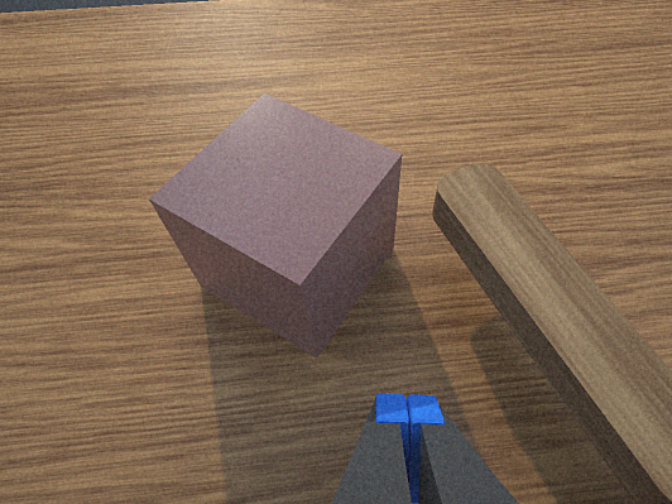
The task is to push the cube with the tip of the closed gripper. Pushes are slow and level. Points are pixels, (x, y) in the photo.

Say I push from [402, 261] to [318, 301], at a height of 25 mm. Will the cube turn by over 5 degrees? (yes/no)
yes
